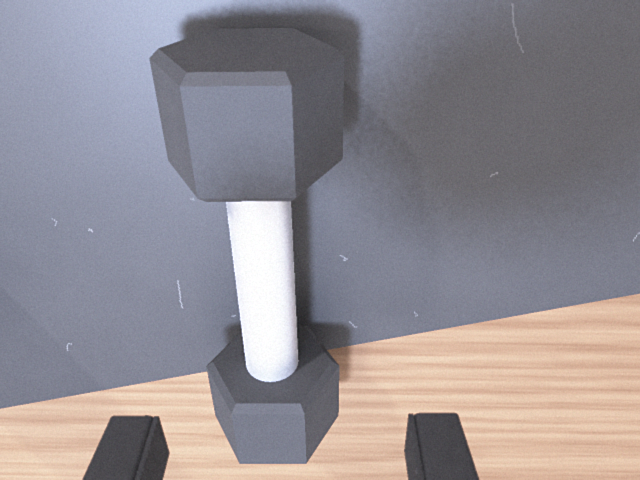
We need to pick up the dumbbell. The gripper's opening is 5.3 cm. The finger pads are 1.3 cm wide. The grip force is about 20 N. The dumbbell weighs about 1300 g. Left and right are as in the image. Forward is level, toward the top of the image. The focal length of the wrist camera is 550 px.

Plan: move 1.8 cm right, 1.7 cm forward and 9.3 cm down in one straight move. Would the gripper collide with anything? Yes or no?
Yes

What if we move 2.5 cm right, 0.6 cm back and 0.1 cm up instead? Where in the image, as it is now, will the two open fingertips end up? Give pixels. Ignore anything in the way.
(280, 456) and (517, 454)

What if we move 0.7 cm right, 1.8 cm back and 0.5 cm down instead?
(211, 463) and (427, 461)

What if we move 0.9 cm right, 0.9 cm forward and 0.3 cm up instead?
(197, 422) and (454, 419)

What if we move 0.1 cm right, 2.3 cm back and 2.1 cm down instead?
(198, 421) and (391, 419)

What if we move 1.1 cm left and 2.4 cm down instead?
(144, 354) and (352, 352)

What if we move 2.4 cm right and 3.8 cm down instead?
(282, 317) and (474, 315)
